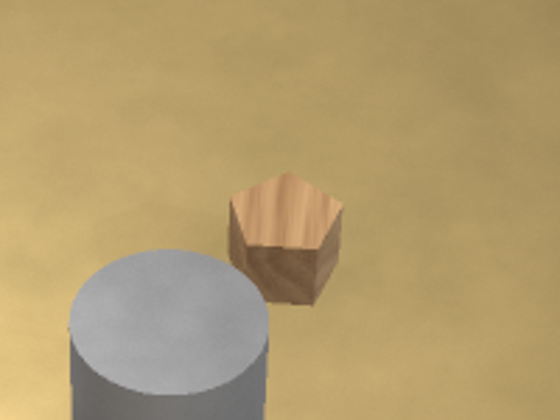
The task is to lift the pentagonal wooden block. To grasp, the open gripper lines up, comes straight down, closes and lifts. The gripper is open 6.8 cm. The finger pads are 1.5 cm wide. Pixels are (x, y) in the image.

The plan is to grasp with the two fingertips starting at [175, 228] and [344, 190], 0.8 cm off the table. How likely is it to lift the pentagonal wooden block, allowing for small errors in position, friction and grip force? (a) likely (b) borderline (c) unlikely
b
